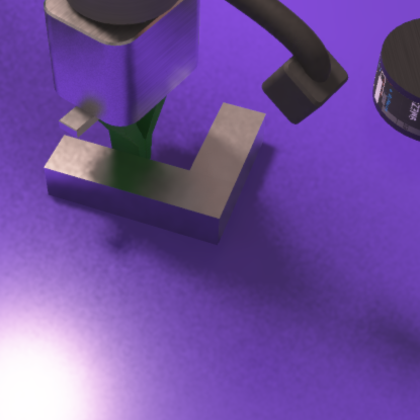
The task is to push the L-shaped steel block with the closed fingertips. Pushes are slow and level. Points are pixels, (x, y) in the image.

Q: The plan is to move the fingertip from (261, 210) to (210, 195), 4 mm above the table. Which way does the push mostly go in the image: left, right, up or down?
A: left

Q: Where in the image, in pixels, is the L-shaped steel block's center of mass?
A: (172, 176)

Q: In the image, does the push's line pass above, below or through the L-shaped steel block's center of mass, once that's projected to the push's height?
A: Through it

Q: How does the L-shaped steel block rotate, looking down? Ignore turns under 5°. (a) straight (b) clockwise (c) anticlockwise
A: a
